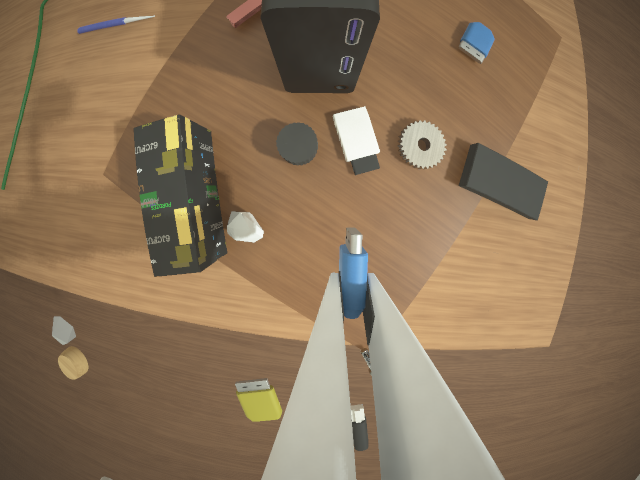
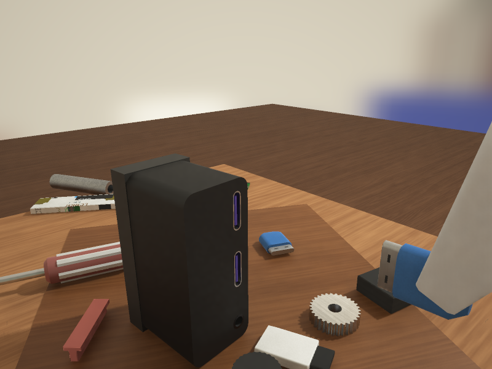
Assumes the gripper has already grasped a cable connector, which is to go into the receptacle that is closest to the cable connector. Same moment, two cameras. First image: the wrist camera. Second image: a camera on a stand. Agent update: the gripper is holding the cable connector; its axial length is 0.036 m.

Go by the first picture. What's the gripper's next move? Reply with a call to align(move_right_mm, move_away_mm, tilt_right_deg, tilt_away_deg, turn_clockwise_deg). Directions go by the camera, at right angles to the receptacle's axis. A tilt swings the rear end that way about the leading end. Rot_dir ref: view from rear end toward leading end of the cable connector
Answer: align(0.0, 0.1, 0, 0, 0)
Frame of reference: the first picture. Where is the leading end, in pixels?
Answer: [353, 230]
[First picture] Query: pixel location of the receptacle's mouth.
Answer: [353, 32]
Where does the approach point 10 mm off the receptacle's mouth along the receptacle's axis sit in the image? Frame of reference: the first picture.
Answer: [354, 51]
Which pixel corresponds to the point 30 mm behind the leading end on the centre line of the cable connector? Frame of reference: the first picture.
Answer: [351, 298]
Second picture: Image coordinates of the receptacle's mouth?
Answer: [237, 211]
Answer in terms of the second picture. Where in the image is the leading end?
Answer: [381, 263]
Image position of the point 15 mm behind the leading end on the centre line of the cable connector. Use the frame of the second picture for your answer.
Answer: [416, 276]
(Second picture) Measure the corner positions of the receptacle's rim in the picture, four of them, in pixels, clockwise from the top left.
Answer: [233, 193], [239, 191], [240, 227], [234, 230]
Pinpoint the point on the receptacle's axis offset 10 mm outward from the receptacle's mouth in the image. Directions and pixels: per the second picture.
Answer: [249, 215]
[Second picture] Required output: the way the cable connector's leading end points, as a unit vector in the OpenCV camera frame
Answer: [-0.73, -0.22, 0.64]
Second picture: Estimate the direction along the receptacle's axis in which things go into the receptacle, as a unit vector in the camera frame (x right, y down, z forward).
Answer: [-0.74, -0.22, 0.64]
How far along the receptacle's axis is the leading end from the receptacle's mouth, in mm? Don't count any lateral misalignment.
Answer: 88.9 mm
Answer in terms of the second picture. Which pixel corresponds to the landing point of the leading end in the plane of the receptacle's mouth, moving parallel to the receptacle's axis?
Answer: [236, 210]
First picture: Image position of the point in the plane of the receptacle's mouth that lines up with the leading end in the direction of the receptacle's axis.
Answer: [353, 32]
